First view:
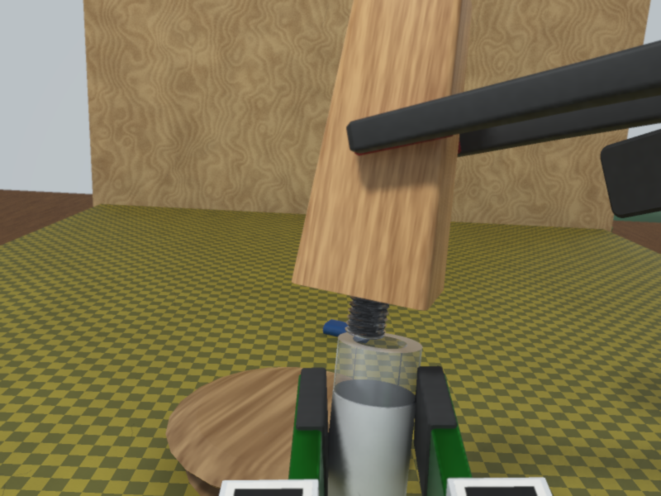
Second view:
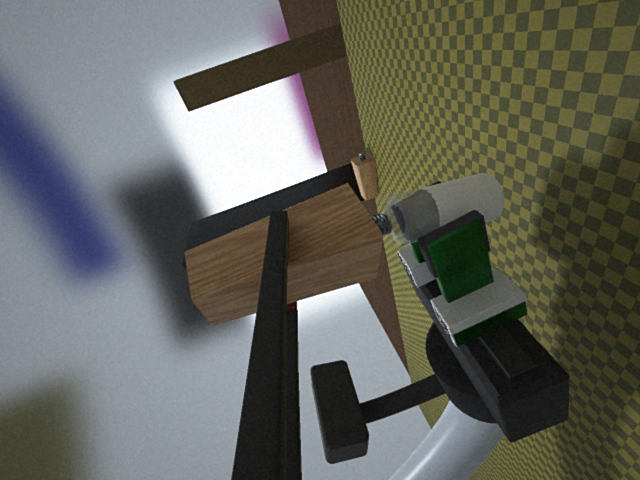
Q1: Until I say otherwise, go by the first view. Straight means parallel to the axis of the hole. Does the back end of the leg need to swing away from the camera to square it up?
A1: Yes
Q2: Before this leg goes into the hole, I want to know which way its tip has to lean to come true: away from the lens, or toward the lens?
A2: Toward the lens
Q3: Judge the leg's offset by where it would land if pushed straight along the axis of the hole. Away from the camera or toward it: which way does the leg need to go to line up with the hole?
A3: away
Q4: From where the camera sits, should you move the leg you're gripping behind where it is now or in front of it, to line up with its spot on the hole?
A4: Behind
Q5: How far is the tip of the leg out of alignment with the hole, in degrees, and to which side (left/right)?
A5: 3 degrees, left
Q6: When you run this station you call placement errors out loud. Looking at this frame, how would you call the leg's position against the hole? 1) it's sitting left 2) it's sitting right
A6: 1
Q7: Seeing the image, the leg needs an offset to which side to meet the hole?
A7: The right
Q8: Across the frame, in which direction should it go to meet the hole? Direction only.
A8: right
